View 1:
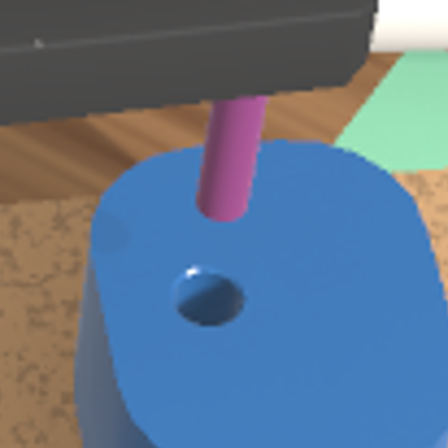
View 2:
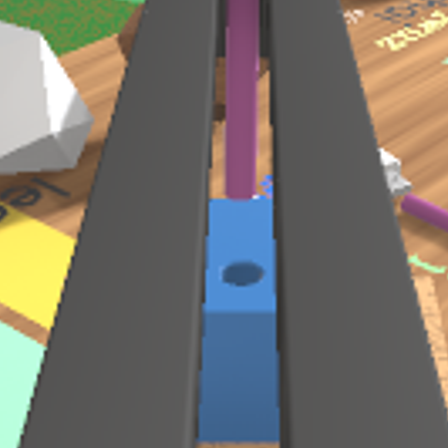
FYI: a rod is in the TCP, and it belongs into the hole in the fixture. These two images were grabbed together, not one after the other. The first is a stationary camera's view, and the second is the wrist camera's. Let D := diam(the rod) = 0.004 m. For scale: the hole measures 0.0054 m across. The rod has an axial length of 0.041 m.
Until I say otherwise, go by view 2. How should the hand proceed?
It's lined up and straight, so push it straight in.
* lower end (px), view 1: (221, 201)
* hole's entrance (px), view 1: (207, 296)
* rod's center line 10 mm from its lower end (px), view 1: (236, 117)
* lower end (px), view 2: (240, 193)
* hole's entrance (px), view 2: (241, 273)
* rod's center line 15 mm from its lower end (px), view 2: (241, 85)
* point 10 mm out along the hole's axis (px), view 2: (242, 205)
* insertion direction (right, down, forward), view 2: [-0.03, 0.93, 0.35]
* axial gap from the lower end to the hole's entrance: 11.8 mm
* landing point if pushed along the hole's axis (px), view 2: (239, 273)
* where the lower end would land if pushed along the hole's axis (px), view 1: (205, 294)
